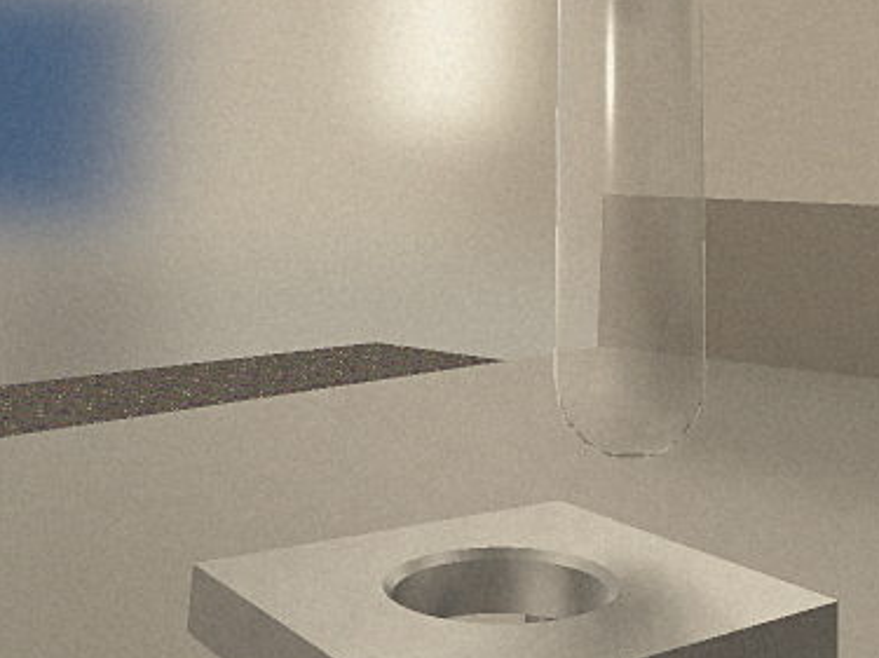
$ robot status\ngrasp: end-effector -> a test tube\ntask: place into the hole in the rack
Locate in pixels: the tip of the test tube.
[630, 456]
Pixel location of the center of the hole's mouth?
[502, 581]
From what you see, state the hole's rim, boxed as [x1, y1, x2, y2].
[393, 549, 610, 620]
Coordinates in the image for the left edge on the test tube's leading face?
[615, 456]
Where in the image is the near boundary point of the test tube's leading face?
[631, 460]
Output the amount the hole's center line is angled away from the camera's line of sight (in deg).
73.3
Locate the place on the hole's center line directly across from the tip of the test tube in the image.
[506, 502]
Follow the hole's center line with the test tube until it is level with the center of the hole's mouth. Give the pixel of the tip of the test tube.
[628, 522]
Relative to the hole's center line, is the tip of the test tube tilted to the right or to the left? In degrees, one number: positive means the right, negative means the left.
2.1
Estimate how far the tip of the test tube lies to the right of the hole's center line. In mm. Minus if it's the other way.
13.6
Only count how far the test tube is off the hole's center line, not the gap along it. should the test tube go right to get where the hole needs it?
no
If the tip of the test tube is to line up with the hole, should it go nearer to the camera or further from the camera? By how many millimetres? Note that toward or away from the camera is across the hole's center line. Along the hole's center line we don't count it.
23.2 mm nearer
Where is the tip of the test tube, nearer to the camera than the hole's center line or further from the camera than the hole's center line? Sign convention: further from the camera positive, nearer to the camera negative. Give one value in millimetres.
23.2
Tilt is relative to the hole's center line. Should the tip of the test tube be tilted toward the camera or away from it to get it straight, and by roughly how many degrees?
Toward the camera, 1.6°
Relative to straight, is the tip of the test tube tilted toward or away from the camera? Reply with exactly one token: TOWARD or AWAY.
AWAY
